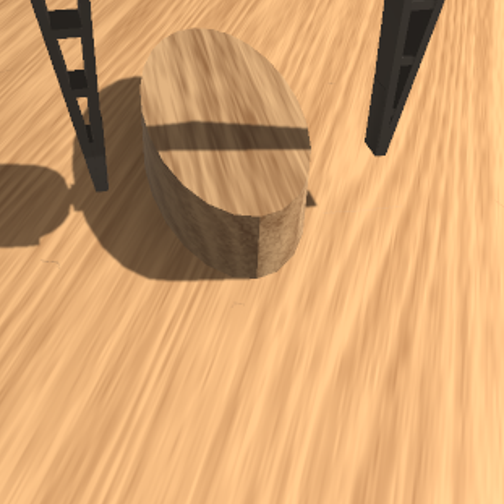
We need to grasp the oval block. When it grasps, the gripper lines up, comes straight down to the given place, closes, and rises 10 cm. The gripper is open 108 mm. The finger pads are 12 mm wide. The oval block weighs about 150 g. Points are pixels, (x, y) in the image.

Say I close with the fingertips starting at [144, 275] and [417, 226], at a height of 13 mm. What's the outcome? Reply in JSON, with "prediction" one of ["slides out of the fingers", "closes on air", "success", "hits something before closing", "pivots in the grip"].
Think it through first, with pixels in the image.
Way in: clear.
The fingers overlap it by 17 mm from their tips.
They meet a corner or a slope.
That's too steep for friction to hold.
Answer: {"prediction": "slides out of the fingers"}
